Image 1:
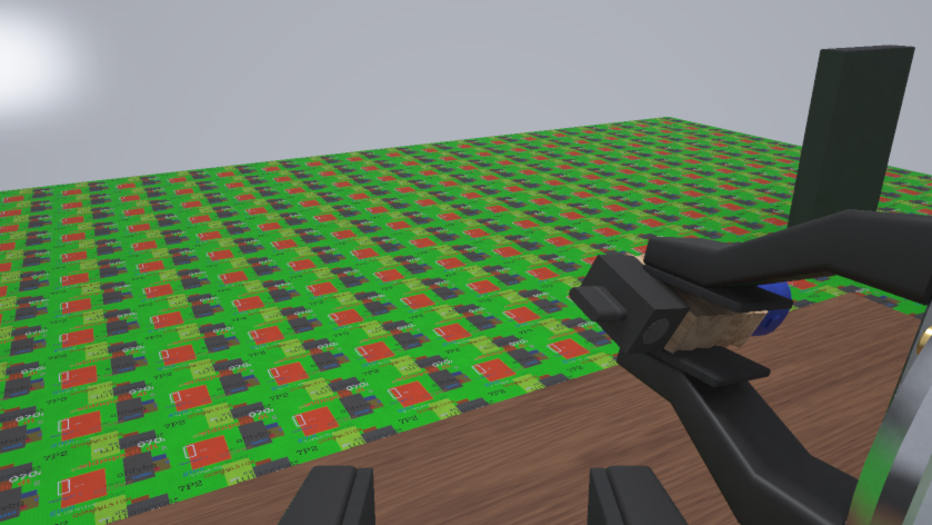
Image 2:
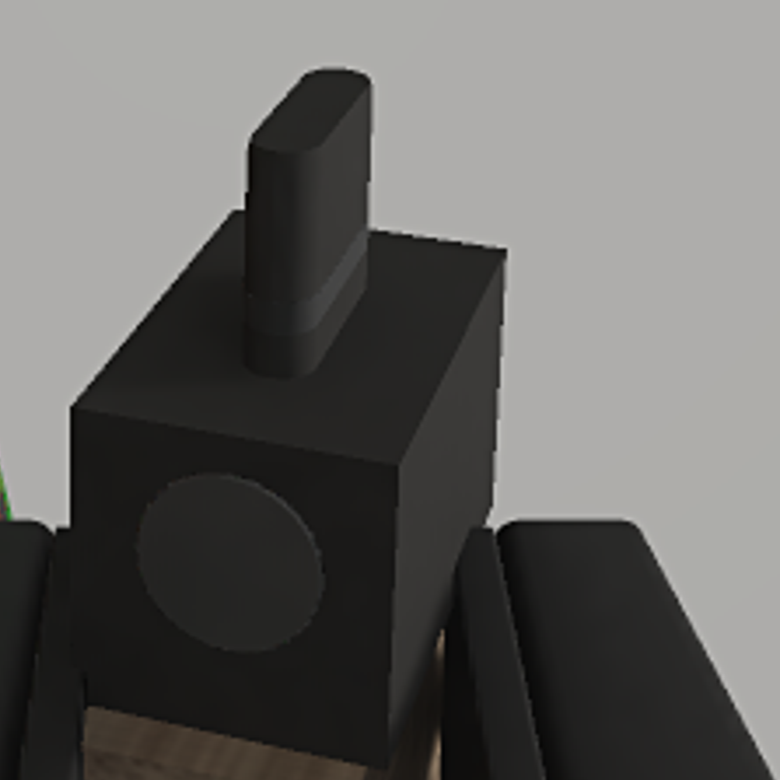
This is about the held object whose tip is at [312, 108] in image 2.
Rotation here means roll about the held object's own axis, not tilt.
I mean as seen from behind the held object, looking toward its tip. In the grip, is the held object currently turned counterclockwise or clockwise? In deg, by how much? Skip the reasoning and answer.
Counterclockwise, 18 degrees
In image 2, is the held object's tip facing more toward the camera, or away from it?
Toward
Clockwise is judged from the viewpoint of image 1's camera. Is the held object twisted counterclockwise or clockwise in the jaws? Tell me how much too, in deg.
Clockwise, 18 degrees
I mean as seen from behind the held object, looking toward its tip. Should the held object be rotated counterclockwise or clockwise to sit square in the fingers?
Clockwise
